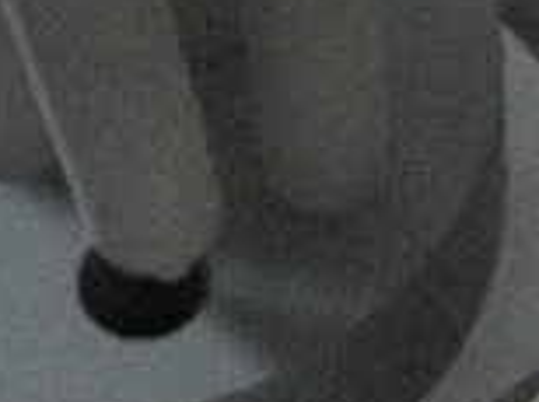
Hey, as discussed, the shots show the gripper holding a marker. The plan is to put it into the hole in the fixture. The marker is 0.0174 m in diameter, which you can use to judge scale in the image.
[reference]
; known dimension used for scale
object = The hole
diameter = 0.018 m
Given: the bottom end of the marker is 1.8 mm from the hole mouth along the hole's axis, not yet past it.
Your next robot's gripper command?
Swing the marker's back end 3° right and 7° farther from the camera, pivoting on its lower end. Move the marker 0.42 cm left and 0.14 cm farther from the camera. Then push it straight in.
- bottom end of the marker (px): (175,276)
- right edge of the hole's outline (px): (210,266)
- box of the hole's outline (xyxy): [76, 219, 211, 341]
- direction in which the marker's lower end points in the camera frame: [0.10, 0.49, 0.87]
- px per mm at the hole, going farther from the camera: 6.7
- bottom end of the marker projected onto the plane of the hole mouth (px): (176,282)
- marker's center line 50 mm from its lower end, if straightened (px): (139,82)
